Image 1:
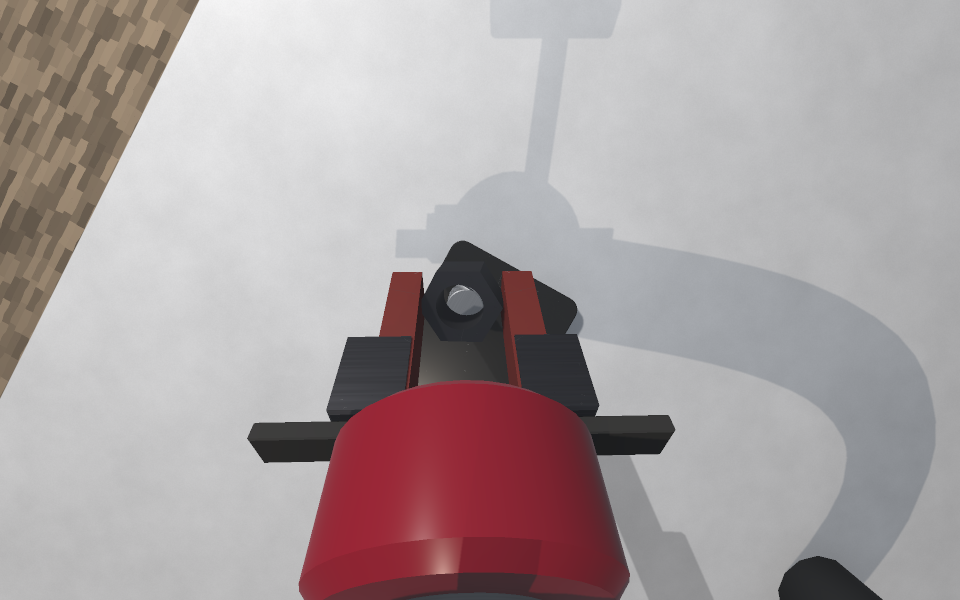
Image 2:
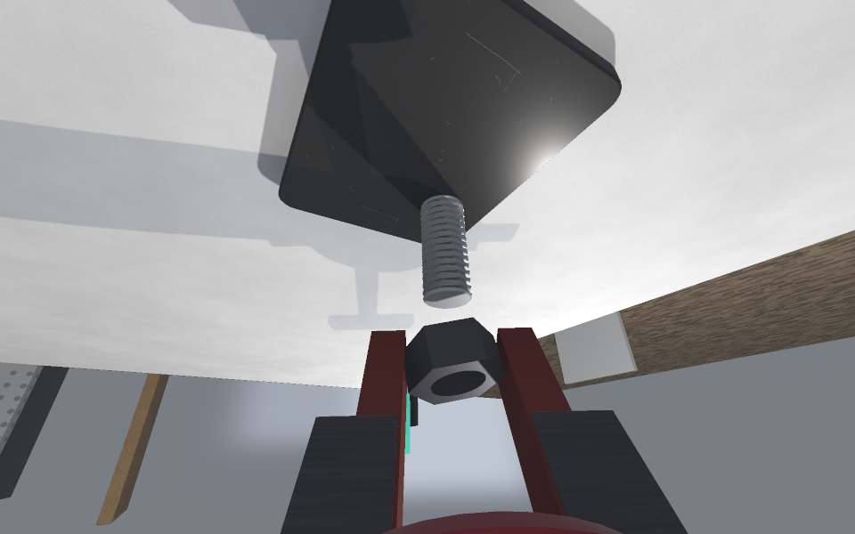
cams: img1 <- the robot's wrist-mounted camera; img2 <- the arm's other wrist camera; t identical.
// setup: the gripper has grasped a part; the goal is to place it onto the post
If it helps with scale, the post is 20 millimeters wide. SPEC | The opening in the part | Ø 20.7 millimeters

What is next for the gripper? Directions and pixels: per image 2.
Tilt the part's back end 10° left and 13° away from the camera, pivoting on its leading end. Move the part 1 mm right and 8 mm towards the camera. Then slide it straight on.
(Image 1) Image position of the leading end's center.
[465, 294]
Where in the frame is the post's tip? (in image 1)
[465, 308]
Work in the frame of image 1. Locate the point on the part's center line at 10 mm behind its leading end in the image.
[462, 302]
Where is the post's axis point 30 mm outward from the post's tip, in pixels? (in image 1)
[465, 317]
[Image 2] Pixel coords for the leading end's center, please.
[447, 343]
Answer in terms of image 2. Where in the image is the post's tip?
[447, 300]
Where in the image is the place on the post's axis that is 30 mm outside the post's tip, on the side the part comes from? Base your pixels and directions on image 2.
[452, 378]
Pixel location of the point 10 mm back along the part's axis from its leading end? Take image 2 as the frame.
[453, 366]
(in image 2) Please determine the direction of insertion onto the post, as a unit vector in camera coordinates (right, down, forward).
[-0.02, -0.88, 0.48]
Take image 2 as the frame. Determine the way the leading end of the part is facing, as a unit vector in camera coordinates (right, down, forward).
[-0.17, -0.73, 0.66]
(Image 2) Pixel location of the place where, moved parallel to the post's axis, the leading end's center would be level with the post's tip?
[445, 308]
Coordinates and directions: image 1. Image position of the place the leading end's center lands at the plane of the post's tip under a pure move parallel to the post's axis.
[465, 291]
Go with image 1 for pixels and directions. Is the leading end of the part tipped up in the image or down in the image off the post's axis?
Up
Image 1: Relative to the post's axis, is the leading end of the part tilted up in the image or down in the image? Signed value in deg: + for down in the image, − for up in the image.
-13
